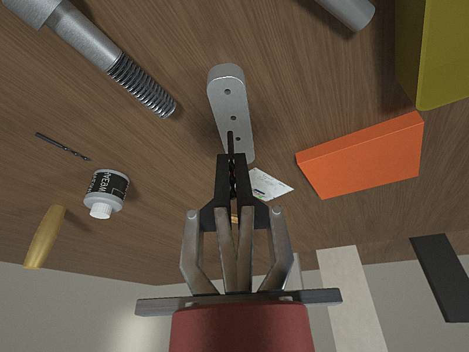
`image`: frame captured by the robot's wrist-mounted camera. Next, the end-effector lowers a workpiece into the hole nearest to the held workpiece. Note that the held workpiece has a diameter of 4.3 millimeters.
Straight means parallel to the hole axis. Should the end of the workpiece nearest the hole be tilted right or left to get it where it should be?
right
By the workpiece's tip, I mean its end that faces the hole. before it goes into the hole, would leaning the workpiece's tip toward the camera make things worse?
no
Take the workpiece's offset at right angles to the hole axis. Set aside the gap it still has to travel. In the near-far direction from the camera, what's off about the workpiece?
It's too far from the camera.
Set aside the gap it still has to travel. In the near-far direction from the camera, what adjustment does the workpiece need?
Move it nearer the camera.
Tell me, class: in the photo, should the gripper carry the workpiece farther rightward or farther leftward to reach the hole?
It should carry it farther leftward.
